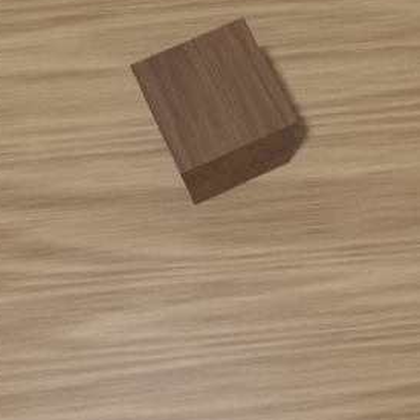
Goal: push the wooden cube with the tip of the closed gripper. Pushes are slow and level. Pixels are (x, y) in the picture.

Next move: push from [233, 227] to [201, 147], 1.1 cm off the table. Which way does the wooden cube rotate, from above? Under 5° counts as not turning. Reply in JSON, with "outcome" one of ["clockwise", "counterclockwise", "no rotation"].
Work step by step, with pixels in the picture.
In the picture, it goes mostly up.
The center of mass is at [217, 118]. Projected to the push's height, it's at [219, 131].
The push's line passes left of the center of mass.
Pushing up, left of the center of mass, turns it clockwise.
Answer: {"outcome": "clockwise"}
